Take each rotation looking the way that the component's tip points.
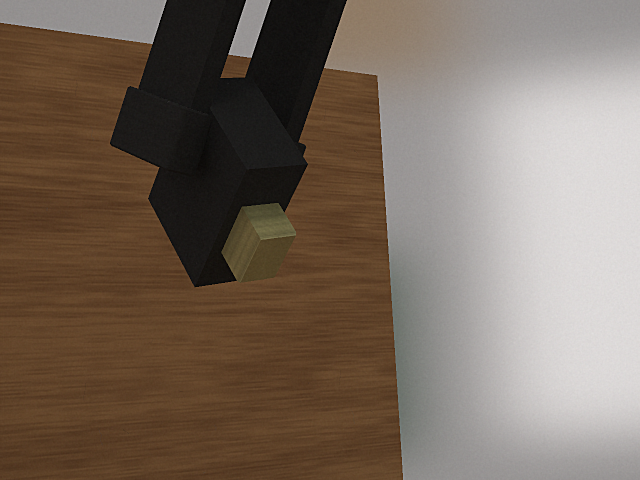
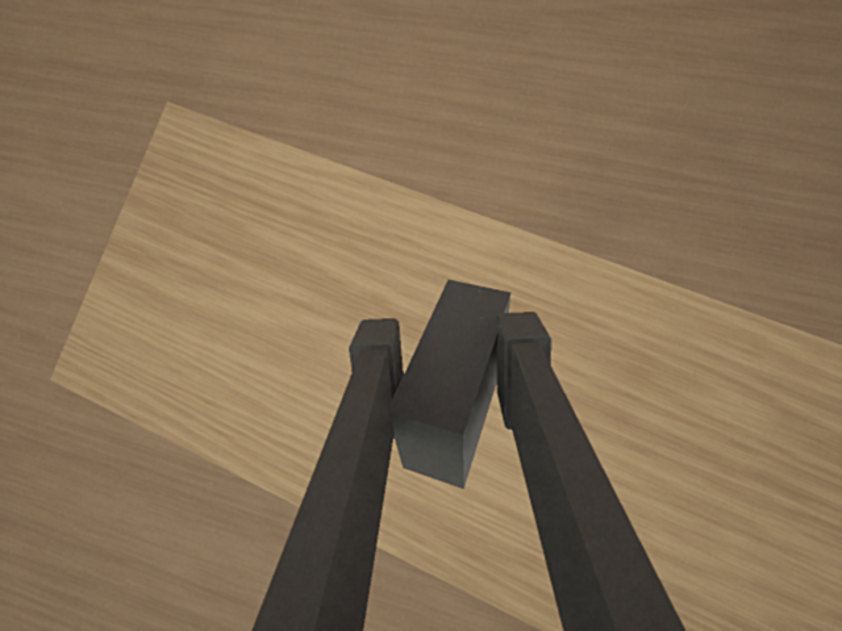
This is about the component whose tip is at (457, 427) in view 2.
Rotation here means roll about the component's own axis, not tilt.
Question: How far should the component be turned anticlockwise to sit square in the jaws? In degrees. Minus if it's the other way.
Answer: 20
